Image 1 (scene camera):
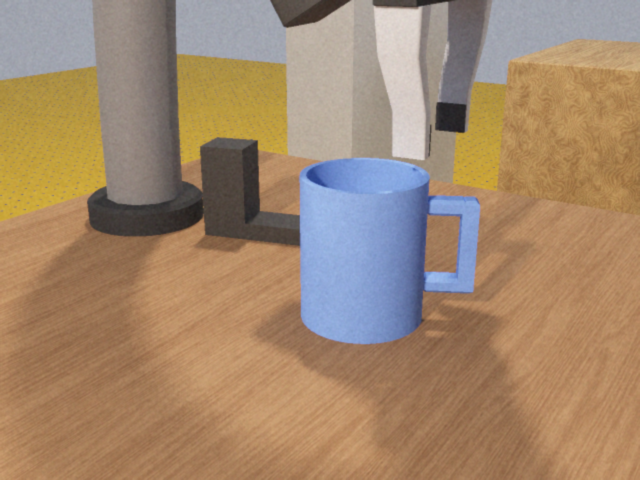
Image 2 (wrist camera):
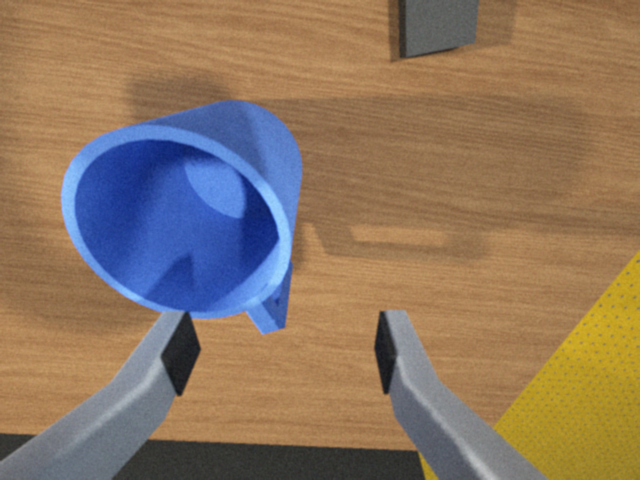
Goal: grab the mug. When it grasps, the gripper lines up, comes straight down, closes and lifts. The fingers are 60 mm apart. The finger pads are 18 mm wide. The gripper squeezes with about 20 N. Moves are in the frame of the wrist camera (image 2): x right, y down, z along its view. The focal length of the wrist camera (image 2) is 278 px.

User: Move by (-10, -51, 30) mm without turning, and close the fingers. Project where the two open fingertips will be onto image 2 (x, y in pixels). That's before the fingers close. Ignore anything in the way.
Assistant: (203, 191) and (339, 191)

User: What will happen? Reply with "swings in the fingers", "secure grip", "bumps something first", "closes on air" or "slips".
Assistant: secure grip
